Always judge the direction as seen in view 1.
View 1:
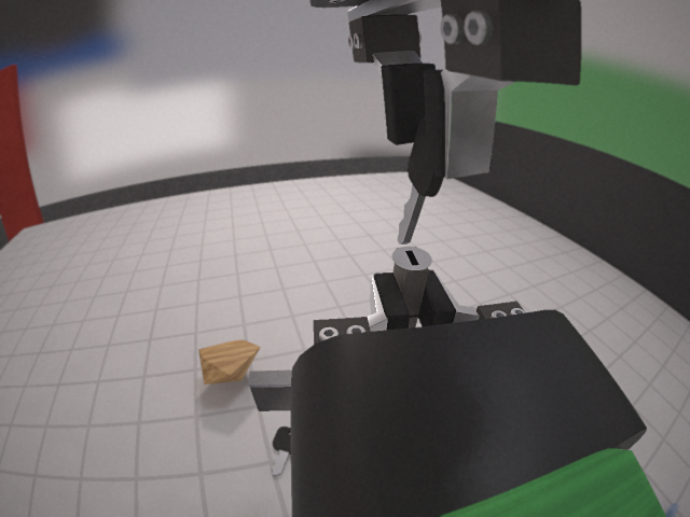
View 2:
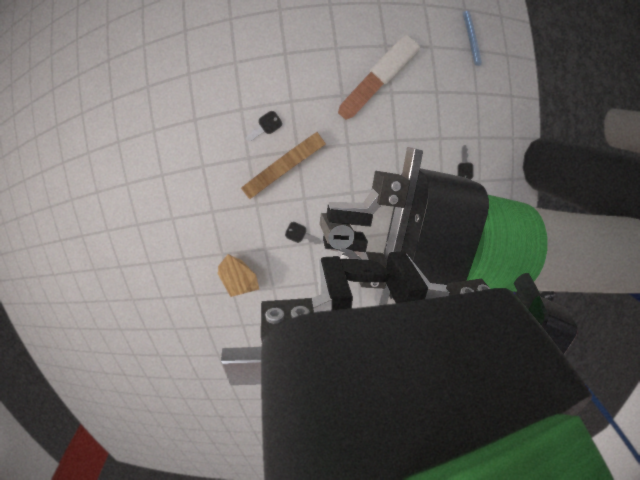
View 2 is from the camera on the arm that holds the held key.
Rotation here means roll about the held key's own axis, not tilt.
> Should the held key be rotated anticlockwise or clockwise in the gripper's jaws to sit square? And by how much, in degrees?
7.8° anticlockwise
